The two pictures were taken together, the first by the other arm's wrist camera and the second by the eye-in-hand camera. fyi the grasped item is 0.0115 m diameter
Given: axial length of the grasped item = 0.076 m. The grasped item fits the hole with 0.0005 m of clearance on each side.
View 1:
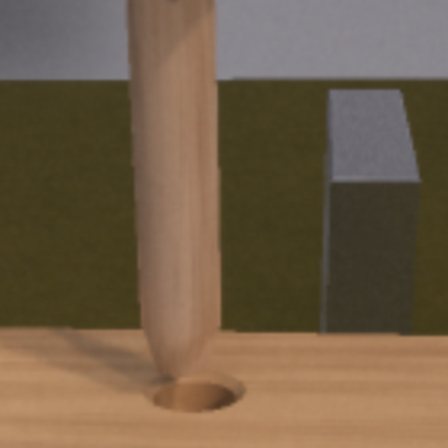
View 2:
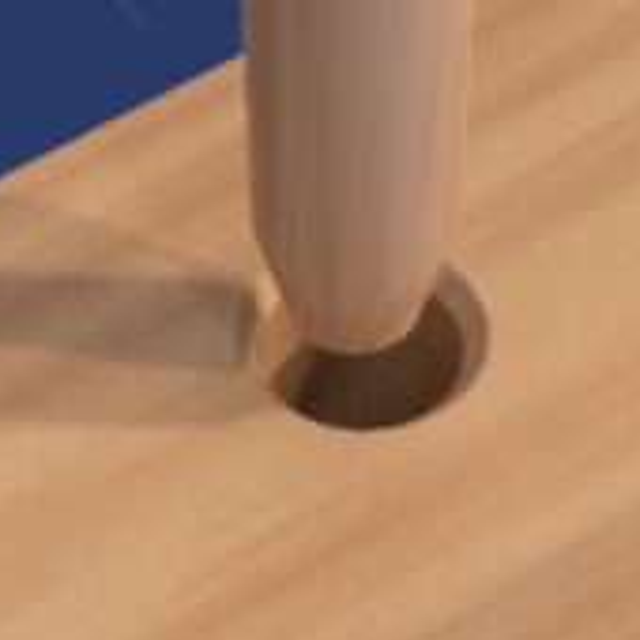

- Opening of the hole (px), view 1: [194, 390]
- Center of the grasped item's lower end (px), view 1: [182, 367]
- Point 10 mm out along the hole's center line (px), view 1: [193, 326]
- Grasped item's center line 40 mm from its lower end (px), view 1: [173, 83]
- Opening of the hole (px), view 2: [361, 333]
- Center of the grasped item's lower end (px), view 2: [353, 304]
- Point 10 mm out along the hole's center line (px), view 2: [368, 200]
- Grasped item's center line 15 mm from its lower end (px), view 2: [356, 85]
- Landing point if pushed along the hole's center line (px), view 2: [351, 356]
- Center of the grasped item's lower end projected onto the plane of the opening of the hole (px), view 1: [183, 393]
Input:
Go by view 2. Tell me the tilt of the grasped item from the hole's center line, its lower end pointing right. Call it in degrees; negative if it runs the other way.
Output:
1
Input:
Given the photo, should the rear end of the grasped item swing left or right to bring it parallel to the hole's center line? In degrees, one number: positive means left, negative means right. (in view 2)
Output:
-1
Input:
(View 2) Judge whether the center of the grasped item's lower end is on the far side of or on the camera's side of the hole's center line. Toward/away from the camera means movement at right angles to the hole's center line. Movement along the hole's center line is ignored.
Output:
Camera's side
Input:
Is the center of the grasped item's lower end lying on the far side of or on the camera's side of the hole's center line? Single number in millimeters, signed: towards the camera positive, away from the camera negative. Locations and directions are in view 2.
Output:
1.8
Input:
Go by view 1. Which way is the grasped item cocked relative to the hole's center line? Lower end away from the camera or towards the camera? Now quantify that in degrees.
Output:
Towards, 1°
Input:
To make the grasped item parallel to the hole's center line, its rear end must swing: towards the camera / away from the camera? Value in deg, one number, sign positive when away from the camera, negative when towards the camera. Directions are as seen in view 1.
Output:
-1
